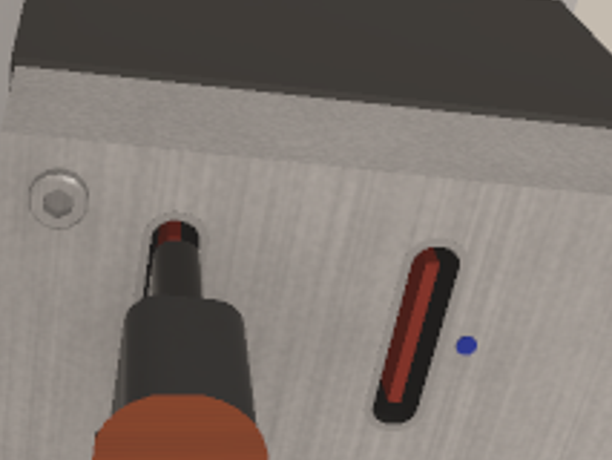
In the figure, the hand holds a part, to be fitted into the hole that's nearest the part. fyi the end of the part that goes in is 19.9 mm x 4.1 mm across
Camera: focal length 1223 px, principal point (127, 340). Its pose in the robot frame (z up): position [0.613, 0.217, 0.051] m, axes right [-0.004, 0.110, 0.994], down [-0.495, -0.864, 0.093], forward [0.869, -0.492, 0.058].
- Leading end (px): (164, 325)
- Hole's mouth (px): (164, 315)
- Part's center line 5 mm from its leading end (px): (166, 360)
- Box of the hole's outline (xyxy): [128, 218, 203, 403]
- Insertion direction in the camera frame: [0.00, -0.54, 0.84]
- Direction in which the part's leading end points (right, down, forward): [0.00, -0.64, 0.77]
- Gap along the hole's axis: 2 mm
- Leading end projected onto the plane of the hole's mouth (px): (164, 314)
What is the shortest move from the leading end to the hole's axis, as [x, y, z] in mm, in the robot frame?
[0.0, -0.2, 0.0]
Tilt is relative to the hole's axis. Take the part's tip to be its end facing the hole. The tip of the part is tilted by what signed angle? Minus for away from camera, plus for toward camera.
+7°
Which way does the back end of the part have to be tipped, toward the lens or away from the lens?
Toward the lens
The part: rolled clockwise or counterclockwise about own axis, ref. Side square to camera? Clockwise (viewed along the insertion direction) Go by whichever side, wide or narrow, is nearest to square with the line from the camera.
Clockwise
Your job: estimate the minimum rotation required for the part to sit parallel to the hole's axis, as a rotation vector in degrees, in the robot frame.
[0, -1, -7]
